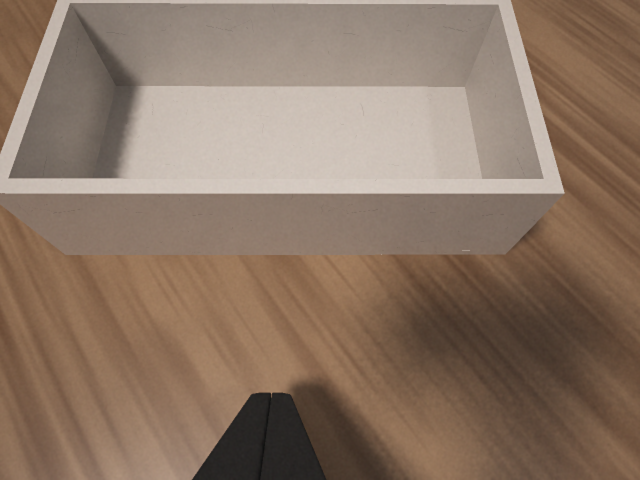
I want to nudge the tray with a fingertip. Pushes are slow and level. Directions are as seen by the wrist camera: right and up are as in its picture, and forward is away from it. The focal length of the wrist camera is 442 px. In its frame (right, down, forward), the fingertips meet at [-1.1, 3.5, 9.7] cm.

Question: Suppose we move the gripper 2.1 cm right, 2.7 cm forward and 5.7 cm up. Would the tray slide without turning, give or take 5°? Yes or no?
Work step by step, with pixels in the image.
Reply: The push goes from [271, 398] to [356, 160].
In the image, it goes mostly up.
The center of mass is at [286, 136]. Projected to the push's height, it's at [285, 117].
The push's line passes right of the center of mass.
Pushing up, right of the center of mass, turns it counterclockwise.
Answer: No
